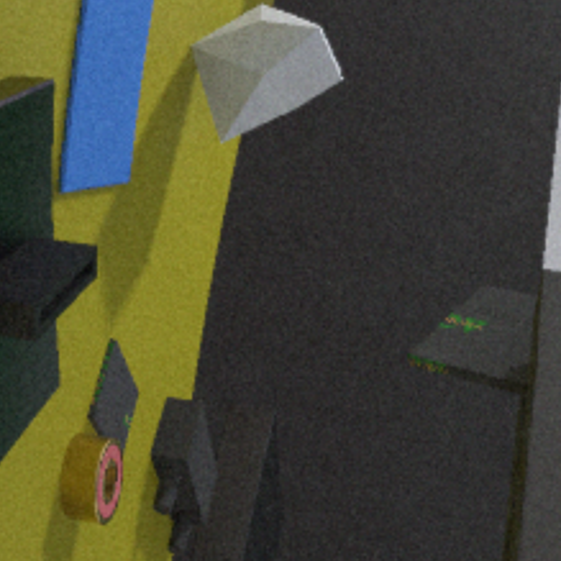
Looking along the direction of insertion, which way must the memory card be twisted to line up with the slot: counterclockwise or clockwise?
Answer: clockwise
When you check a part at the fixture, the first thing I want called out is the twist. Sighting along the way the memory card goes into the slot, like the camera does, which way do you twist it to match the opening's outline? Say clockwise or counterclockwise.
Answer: clockwise
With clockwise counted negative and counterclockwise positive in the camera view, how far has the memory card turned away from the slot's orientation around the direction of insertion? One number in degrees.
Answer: +11.0°
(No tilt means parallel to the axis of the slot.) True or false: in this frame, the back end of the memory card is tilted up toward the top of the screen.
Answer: False
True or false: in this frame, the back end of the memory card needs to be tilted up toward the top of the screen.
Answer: True
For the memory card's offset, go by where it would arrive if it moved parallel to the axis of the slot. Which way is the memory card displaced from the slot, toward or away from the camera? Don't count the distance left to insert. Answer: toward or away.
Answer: away
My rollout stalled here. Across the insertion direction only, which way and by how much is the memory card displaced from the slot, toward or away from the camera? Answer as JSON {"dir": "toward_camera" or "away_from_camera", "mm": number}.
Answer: {"dir": "away_from_camera", "mm": 2.8}
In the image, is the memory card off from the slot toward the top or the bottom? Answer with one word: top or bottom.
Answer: top
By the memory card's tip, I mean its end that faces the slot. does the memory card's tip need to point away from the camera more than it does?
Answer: no
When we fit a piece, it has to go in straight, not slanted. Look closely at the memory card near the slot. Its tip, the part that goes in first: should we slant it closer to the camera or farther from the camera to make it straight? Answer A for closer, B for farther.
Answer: A
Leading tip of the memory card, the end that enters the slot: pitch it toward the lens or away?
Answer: Toward the lens
